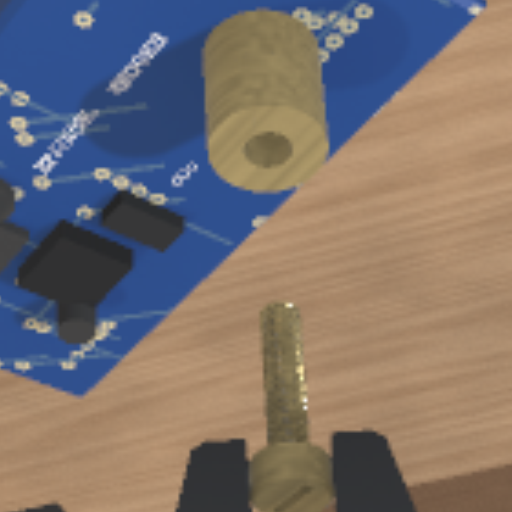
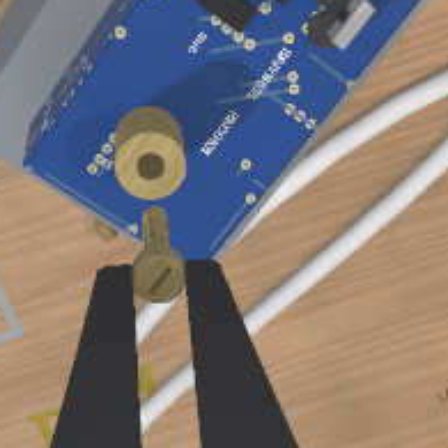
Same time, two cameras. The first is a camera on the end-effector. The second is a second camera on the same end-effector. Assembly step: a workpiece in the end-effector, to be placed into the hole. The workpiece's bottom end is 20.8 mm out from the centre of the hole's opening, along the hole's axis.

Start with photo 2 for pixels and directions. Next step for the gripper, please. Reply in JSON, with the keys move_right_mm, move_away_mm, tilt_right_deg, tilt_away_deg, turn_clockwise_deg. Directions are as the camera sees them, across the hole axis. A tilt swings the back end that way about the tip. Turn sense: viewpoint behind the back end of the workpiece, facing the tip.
{"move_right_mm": 0.0, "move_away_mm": 0.0, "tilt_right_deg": 0, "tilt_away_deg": 0, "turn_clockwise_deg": 0}
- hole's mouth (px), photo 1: (268, 150)
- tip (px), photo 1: (280, 313)
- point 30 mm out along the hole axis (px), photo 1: (285, 391)
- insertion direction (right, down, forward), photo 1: [-0.08, -0.88, 0.47]
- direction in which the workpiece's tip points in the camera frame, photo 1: [-0.08, -0.88, 0.48]
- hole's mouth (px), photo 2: (150, 166)
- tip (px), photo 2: (154, 217)
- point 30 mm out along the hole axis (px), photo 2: (156, 243)
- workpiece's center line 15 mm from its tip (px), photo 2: (157, 261)
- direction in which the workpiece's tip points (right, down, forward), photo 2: [-0.07, -0.55, 0.83]
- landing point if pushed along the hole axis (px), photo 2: (150, 166)
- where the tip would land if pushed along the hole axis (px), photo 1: (268, 150)
